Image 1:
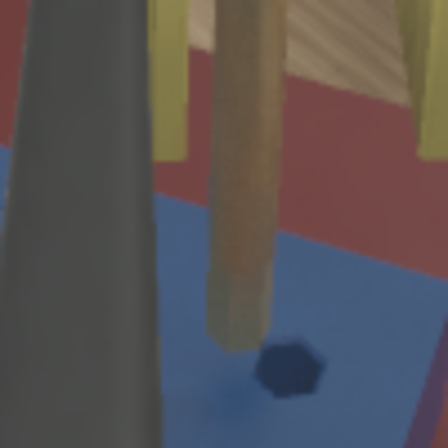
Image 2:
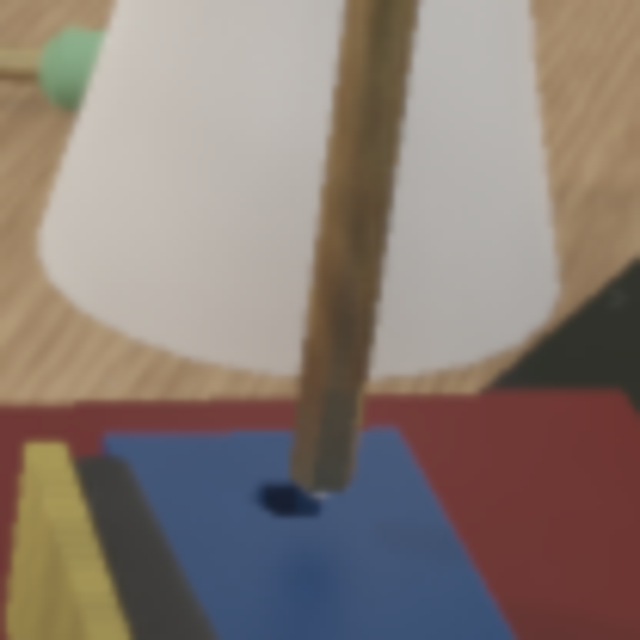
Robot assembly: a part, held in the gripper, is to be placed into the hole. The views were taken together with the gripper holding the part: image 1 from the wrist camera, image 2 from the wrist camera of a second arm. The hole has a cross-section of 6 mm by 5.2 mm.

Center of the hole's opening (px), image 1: [287, 366]
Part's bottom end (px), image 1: [238, 330]
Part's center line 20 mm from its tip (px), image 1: [245, 157]
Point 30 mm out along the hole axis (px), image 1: [302, 105]
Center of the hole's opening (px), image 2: [288, 497]
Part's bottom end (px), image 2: [320, 480]
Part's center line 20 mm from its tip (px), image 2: [348, 262]
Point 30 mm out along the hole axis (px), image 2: [327, 173]
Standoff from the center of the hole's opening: 4.1 mm
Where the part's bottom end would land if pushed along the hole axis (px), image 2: [315, 522]
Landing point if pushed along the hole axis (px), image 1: [236, 363]
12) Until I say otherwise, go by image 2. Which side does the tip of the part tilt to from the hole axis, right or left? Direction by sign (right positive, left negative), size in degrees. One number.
-0.1
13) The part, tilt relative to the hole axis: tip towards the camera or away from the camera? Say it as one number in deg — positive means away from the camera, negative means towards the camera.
-0.1
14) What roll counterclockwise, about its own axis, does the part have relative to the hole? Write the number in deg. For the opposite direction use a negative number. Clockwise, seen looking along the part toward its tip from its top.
0.0
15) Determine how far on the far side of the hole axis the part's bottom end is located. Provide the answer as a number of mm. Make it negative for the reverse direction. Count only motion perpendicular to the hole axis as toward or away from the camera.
-3.5
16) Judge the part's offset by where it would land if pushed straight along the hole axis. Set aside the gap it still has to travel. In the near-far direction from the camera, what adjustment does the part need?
Move it farther from the camera.
